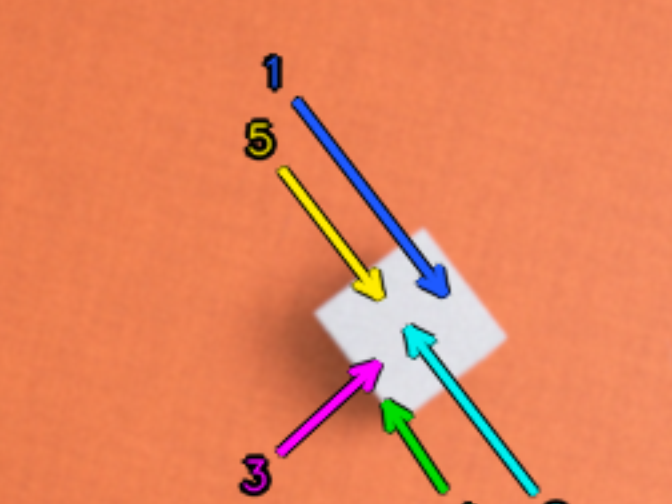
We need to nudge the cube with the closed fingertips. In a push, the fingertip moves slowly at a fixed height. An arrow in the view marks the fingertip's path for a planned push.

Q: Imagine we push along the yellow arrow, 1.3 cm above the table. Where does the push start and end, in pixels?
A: From (283, 170) to (378, 295)

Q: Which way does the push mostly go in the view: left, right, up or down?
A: down

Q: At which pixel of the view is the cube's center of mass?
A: (410, 332)

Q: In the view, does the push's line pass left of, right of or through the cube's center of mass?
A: Through it

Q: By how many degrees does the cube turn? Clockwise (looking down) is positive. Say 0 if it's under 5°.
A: 0
